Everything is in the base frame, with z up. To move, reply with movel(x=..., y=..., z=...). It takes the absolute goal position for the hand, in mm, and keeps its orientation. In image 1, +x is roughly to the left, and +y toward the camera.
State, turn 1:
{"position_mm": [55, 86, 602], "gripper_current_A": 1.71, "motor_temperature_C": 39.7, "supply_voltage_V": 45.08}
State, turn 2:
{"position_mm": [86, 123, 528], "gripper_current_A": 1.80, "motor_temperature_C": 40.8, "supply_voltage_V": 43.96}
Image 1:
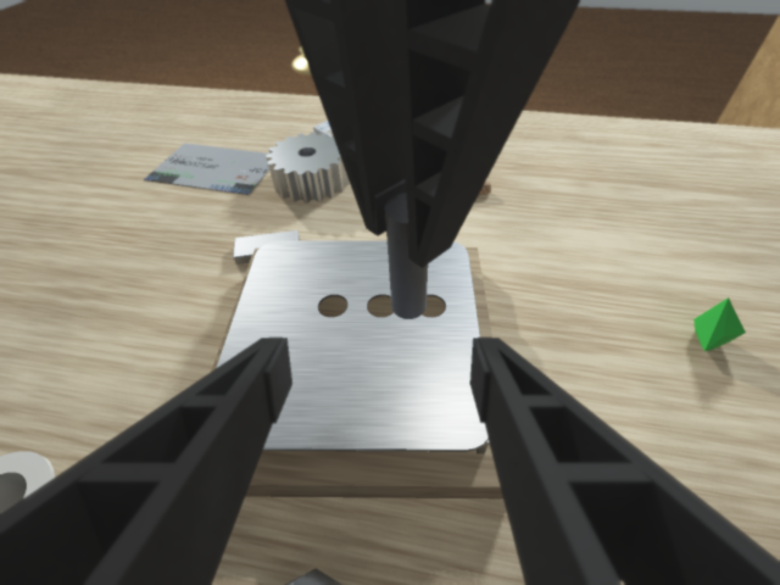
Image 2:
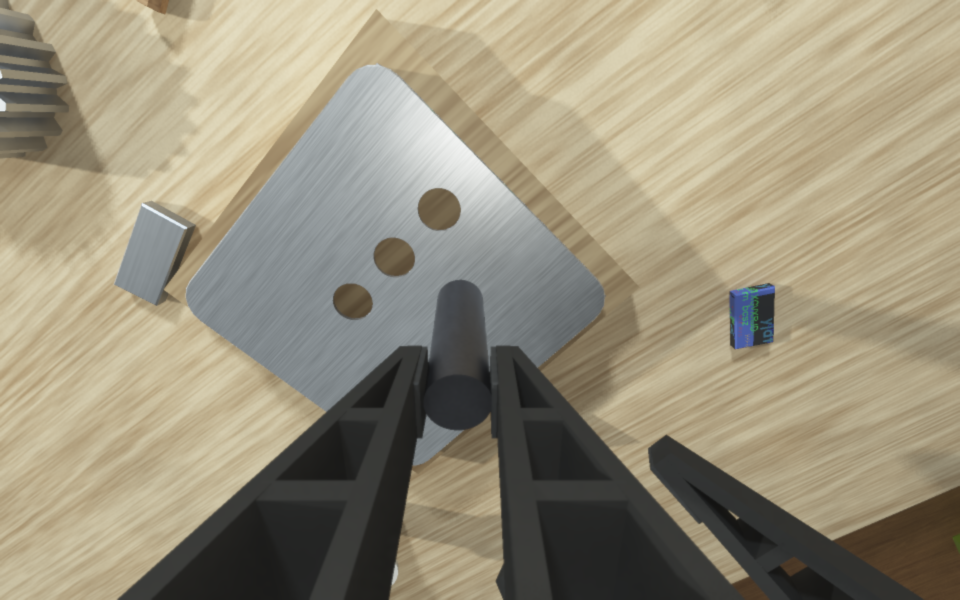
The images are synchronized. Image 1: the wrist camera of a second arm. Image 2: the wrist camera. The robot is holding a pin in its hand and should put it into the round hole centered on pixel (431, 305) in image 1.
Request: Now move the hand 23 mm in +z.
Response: movel(x=86, y=123, z=551)
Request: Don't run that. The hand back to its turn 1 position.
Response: movel(x=55, y=86, z=602)
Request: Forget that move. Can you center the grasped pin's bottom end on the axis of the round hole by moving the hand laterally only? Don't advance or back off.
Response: movel(x=76, y=102, z=528)
